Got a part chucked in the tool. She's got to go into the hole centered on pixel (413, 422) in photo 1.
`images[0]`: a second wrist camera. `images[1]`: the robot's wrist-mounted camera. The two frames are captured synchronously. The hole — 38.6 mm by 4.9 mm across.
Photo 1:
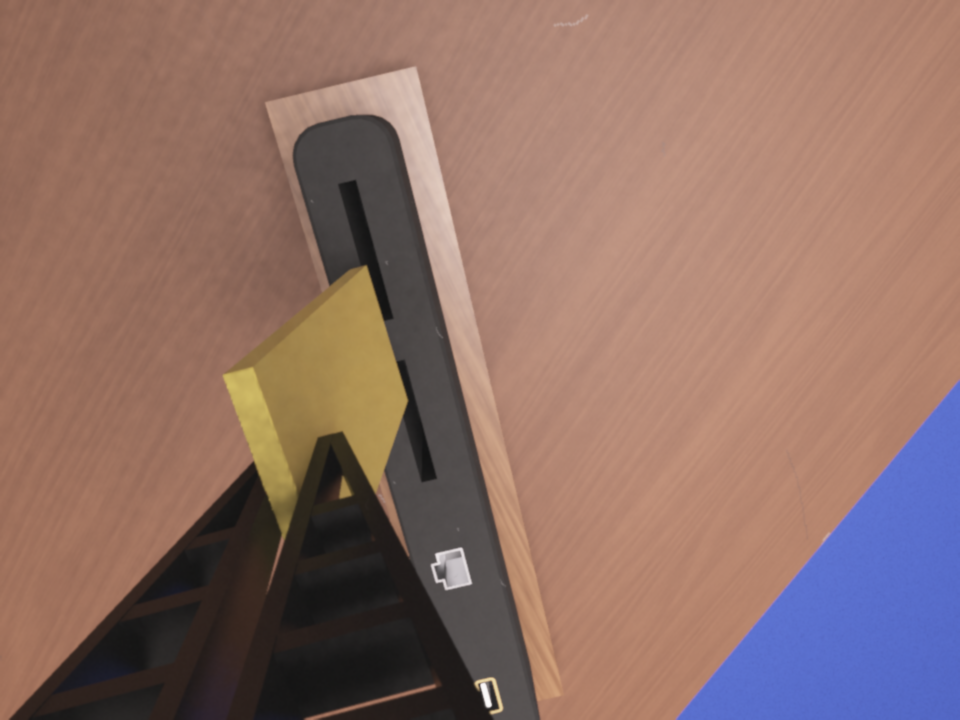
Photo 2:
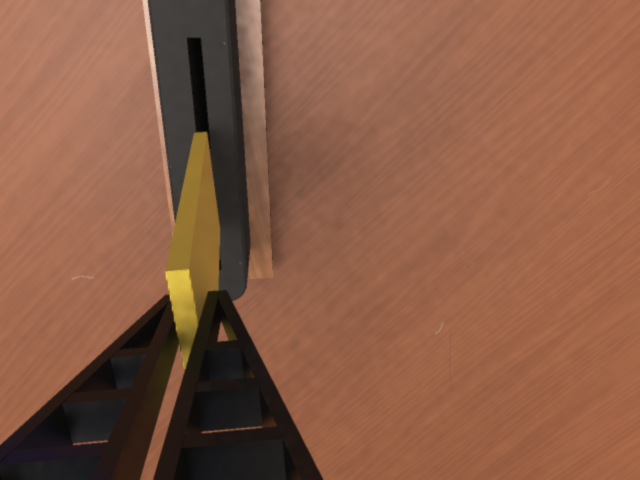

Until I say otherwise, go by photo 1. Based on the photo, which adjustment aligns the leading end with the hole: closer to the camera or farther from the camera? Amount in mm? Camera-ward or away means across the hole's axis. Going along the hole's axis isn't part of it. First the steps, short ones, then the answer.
Leading end at x=379, y=336, hole at x=413, y=422
Gap along the axis ≈ 9.4 mm
Pushed straight in, it lands at x=381, y=326
Its miss has a component of 91.3 px closer to the camera
Scale that way ≈ 3.33 px/mm
Offset = 91.3 / 3.33 = 27.4 mm
Answer: 27.4 mm farther
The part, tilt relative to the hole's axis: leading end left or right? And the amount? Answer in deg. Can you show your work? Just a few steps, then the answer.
Leading end at x=379, y=336
50 mm back along its center line: x=343, y=395
If it were straight, that would be at x=363, y=405
The difference has a component of 21.5 px left
At about 5.01 px/mm, that's 21.5 / 5.01 = 4.3 mm
Its tail end leans asin(4.3 / 50) = 5° that way, so its leading end points right
Answer: 5° right
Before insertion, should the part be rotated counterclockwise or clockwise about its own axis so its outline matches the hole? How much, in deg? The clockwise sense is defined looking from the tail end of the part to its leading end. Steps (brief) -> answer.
Across its leading end, its midline runs from x=358, y=267 to x=400, y=402
Matched to the hole, that would run from x=360, y=266 to x=397, y=402
So it's rolled about 2° counterclockwise
Answer: 2° clockwise
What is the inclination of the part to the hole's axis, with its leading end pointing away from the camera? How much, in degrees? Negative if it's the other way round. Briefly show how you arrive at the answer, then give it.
Leading end at x=379, y=336
50 mm back along its center line: x=343, y=395
If it were straight, that would be at x=363, y=405
The difference has a component of 7.2 px closer to the camera
At about 4.62 px/mm, that's 7.2 / 4.62 = 1.6 mm
Its tail end leans asin(1.6 / 50) = 2° that way, so its leading end points farther from the camera
Answer: 2
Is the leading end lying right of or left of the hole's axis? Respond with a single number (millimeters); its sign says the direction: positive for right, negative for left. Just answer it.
-12.1
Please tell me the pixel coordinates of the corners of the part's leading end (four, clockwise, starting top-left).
x=350, y=269, x=366, y=265, x=407, y=400, x=392, y=404
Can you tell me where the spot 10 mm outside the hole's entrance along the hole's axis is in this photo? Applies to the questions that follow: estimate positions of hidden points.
x=412, y=436
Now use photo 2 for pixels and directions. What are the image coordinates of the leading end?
x=207, y=183
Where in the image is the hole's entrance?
x=199, y=95
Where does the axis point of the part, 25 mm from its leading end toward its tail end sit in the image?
x=205, y=211
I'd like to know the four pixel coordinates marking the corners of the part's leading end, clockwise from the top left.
x=194, y=132, x=206, y=131, x=220, y=229, x=208, y=231
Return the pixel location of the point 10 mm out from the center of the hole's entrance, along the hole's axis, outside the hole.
x=195, y=99
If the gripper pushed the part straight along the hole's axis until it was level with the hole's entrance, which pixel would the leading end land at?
x=210, y=176
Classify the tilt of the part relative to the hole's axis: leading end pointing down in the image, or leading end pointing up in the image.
Up
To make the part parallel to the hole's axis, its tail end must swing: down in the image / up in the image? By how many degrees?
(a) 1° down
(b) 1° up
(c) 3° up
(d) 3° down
c
